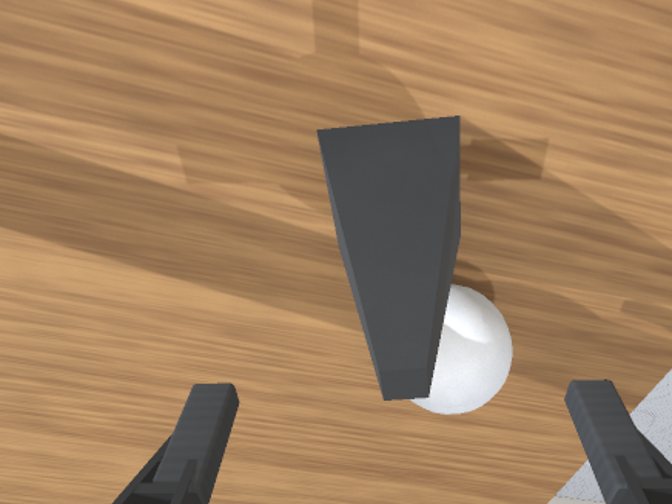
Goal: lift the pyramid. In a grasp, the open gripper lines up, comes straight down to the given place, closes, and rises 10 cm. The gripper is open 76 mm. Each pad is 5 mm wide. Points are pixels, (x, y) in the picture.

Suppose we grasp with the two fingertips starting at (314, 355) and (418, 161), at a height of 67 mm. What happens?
It slips out as the fingers close.
